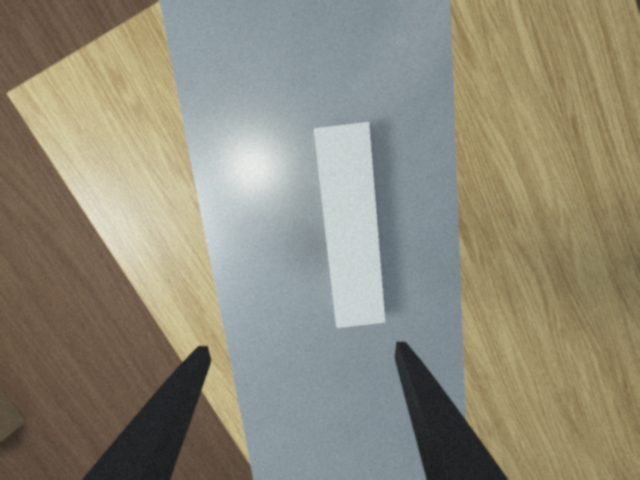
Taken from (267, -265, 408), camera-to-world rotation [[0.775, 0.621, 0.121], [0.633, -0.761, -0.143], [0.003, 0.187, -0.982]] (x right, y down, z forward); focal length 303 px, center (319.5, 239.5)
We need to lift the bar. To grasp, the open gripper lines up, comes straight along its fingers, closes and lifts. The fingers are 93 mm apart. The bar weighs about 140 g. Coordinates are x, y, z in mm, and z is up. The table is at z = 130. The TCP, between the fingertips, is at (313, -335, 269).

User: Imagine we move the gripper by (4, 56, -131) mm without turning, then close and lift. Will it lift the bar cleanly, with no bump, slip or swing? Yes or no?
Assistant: Yes

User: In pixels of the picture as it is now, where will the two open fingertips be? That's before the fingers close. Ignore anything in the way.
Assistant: (300, 231) and (404, 229)

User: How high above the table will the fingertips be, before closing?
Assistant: 8 mm

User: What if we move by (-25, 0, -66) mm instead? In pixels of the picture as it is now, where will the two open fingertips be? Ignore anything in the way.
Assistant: (213, 280) and (345, 277)

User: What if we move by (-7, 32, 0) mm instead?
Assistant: (235, 297) and (427, 293)
